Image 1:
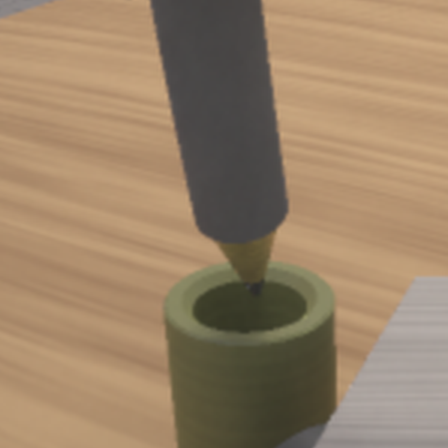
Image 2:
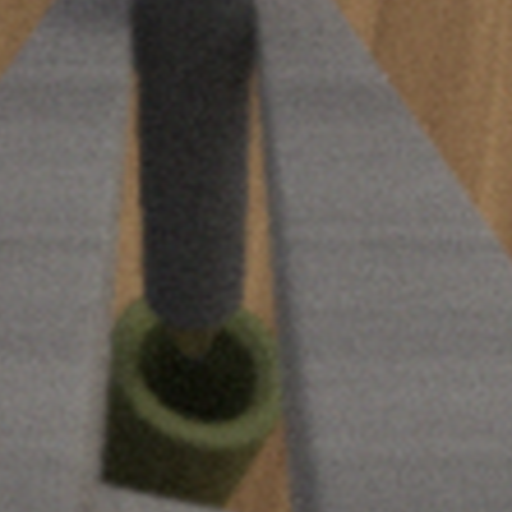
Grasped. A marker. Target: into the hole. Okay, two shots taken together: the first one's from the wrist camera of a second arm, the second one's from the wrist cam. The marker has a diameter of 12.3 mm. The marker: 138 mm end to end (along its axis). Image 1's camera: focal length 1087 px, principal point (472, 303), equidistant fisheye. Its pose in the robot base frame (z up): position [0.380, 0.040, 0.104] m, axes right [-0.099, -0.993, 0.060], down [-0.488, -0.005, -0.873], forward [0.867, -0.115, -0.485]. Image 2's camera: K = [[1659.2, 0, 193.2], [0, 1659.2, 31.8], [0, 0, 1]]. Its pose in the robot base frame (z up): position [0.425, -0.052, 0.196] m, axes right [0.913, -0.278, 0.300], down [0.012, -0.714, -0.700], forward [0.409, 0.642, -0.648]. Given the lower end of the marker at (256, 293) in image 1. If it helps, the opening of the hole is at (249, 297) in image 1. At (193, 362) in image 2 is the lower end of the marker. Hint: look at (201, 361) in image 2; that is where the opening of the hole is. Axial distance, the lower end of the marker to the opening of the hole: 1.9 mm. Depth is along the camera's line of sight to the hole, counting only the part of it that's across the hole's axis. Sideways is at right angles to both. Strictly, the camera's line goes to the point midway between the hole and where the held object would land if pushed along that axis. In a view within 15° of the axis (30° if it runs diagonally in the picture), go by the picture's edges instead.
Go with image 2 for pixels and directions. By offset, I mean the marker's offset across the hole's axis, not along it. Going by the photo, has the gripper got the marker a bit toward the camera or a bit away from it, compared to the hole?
A bit toward the camera, 2 mm.
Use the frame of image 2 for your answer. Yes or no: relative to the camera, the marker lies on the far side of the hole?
No
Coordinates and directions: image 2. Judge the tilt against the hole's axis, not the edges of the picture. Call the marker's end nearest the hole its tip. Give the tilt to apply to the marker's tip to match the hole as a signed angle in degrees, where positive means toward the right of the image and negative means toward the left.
-16°
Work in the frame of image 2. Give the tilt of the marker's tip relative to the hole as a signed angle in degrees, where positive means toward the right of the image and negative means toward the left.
+16°
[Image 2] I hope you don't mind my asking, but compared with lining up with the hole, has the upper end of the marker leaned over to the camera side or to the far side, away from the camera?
Camera side
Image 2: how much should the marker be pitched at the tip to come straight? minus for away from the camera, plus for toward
+7°
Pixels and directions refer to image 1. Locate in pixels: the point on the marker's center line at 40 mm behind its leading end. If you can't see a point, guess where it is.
(213, 46)
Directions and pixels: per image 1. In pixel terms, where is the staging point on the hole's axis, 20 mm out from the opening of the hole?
(244, 164)
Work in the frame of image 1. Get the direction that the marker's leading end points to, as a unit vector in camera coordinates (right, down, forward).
[-0.01, 0.69, 0.72]
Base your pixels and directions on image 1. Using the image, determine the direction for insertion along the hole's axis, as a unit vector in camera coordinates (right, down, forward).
[-0.06, 0.87, 0.48]
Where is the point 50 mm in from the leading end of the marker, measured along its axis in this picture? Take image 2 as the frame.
(193, 81)
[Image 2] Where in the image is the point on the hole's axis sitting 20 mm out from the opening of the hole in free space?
(252, 266)
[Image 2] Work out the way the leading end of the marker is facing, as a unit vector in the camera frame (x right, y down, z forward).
[0.00, 0.73, 0.69]
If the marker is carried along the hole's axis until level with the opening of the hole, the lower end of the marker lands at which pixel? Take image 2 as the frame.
(189, 371)
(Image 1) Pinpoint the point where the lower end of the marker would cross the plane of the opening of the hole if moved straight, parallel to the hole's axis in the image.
(257, 305)
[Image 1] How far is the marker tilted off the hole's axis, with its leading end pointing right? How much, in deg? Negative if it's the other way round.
6
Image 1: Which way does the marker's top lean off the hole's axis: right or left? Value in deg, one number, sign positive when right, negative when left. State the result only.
-6
